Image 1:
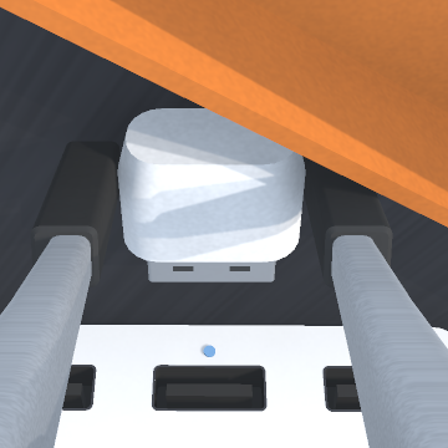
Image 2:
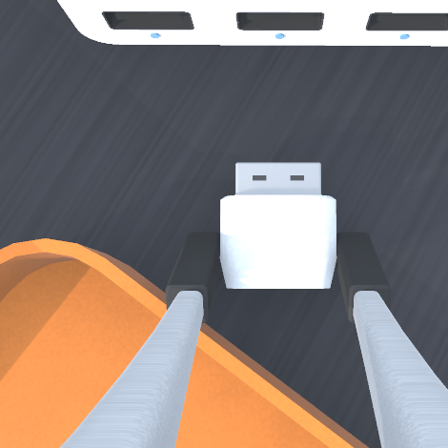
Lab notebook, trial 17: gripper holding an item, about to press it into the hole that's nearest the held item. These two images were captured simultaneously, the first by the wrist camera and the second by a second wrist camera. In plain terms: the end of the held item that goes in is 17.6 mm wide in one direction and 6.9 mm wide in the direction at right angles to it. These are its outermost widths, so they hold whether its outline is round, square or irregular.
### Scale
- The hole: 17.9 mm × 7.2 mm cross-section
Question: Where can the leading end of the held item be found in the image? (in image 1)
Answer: (211, 263)

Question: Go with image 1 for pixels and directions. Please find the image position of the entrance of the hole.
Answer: (209, 387)

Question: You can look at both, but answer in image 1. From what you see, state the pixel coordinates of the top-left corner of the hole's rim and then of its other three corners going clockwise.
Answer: (155, 367), (263, 367), (264, 409), (153, 408)

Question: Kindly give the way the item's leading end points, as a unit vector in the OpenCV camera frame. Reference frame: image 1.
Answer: [0.00, 0.74, 0.67]

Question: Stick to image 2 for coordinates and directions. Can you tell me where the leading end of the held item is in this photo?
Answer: (278, 165)

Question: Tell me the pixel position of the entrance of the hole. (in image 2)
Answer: (279, 21)

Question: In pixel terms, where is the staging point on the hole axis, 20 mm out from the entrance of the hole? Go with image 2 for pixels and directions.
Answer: (279, 110)

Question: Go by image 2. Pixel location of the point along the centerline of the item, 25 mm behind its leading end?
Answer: (278, 284)

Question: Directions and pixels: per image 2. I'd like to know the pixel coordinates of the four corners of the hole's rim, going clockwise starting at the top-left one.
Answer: (237, 12), (322, 13), (320, 29), (239, 29)

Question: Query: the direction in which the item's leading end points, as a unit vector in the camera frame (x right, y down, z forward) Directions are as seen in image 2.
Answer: [0.00, -0.99, 0.11]

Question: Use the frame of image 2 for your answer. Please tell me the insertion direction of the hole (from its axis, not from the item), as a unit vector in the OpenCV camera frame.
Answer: [0.00, -0.98, 0.19]

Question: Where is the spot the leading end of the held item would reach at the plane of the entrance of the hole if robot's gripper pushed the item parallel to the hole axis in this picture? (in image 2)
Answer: (278, 30)

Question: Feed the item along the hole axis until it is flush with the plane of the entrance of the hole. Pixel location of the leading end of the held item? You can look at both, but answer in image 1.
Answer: (211, 364)

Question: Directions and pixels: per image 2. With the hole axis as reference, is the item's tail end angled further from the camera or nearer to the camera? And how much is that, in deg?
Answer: Further, 5°

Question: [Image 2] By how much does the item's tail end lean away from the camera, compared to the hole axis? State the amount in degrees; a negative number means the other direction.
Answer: 5

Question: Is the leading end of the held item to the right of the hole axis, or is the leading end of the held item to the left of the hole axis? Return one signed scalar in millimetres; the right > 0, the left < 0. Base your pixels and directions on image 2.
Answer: -0.3

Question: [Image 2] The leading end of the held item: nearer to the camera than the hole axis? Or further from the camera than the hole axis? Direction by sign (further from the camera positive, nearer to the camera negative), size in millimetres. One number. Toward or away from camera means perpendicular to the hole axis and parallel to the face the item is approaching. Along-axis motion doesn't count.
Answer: 4.1

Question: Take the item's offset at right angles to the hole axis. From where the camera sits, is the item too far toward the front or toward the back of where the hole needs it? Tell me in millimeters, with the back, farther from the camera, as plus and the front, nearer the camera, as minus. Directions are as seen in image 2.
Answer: +4.1 mm

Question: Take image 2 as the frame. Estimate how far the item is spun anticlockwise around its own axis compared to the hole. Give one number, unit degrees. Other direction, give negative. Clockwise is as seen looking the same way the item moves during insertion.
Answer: 0

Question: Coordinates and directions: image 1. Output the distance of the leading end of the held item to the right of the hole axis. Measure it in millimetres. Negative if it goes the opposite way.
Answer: 0.3

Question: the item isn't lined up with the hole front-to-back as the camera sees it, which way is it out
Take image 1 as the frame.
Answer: back, away from the camera

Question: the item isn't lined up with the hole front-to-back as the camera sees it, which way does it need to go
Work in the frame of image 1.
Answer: forward, toward the camera
